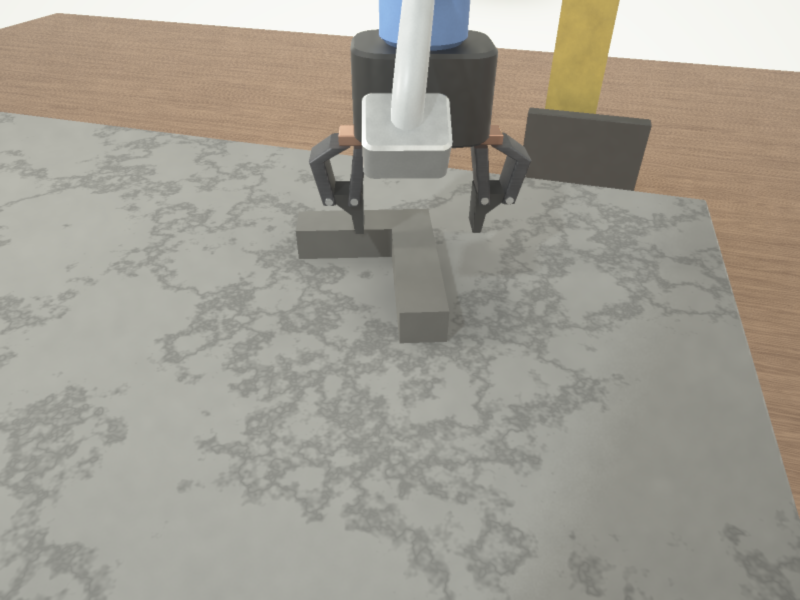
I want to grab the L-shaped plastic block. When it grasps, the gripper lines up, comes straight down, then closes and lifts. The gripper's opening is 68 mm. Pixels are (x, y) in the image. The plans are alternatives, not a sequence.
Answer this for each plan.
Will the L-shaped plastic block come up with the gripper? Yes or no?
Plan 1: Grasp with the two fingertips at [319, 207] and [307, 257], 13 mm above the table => Yes
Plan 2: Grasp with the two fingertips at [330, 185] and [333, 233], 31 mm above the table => No
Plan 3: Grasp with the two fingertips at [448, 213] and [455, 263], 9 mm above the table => No
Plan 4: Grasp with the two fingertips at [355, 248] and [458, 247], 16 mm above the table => Yes
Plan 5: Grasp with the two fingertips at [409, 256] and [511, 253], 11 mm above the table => No
